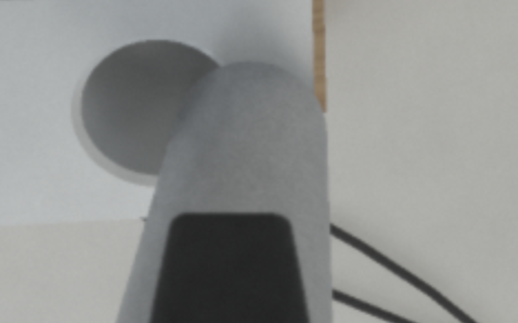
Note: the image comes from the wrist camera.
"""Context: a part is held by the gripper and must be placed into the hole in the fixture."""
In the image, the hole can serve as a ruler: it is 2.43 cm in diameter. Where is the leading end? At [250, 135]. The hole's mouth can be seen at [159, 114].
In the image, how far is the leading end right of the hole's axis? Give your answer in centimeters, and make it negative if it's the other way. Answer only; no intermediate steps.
1.40

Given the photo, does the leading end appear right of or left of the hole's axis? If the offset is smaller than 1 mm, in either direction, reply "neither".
Right

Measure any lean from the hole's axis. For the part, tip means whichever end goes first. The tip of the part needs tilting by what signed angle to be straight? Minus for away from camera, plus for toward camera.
+13°

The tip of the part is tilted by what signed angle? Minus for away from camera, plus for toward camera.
-13°

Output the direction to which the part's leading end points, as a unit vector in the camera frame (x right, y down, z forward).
[0.03, -0.35, 0.94]

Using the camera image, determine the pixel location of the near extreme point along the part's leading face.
[252, 61]

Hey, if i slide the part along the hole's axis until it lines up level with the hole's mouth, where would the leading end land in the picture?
[249, 116]

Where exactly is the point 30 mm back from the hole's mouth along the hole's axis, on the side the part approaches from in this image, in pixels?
[153, 223]

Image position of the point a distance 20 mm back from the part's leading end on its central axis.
[245, 178]

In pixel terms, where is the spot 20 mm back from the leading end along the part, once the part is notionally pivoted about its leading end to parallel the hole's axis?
[254, 208]

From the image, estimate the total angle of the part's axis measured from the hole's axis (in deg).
14
